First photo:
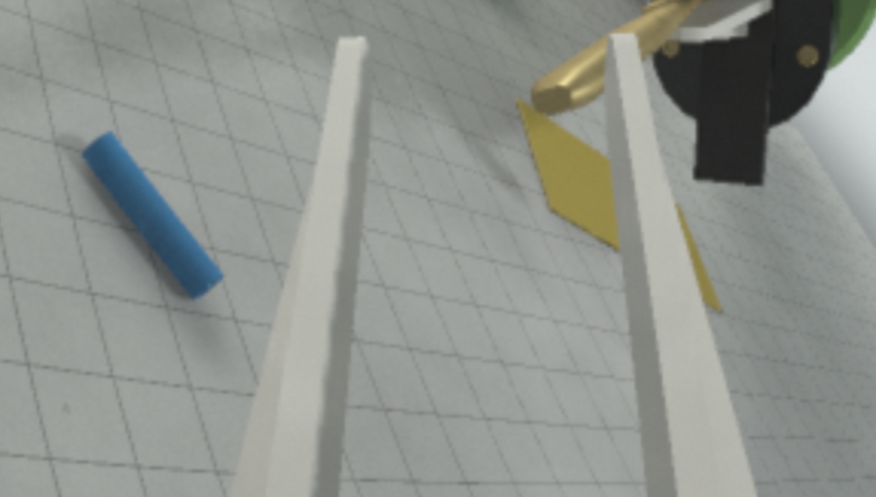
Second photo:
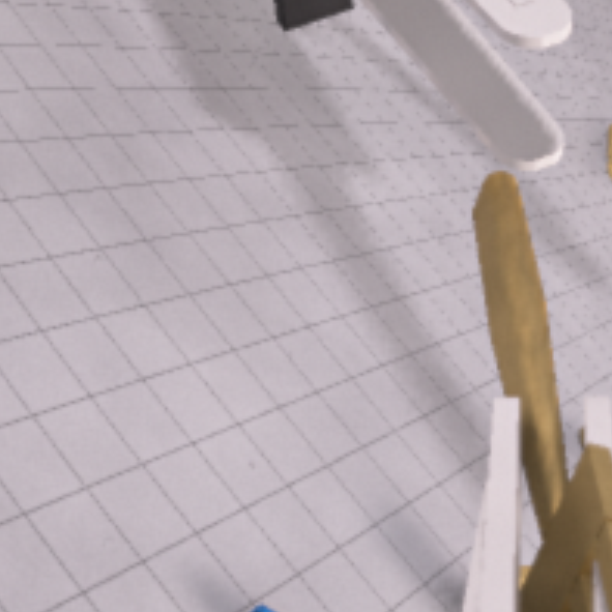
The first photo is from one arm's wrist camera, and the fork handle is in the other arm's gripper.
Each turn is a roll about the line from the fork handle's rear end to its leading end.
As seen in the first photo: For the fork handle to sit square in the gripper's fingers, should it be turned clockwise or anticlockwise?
Clockwise
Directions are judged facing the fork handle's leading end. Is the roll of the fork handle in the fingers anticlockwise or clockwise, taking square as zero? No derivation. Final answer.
Anticlockwise
